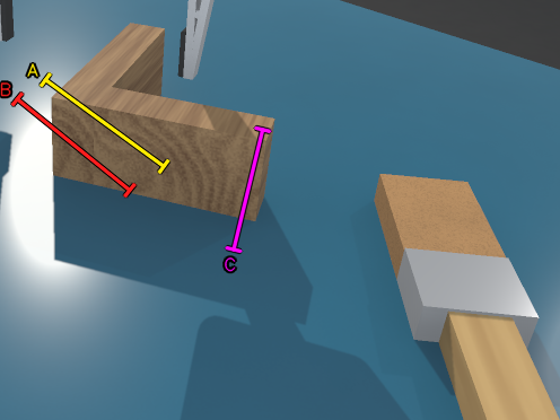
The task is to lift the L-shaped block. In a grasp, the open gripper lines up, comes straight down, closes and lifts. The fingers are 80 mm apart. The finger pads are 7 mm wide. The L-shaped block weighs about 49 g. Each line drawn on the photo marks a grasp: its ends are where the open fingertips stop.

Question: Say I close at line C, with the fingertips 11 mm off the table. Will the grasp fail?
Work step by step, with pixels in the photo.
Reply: Open fingertips: [233, 249] and [262, 129]
Way in: clear.
The fingers overlap it by 23 mm from their tips.
Width at the pads: 16 mm
Once gripped, the pads press on it about 5° from head-on.
Weight: about 49 g
Center of mass: [140, 118], 52 mm horizontally from the middle of where it's gripped
The pads can hold that.
Answer: No.
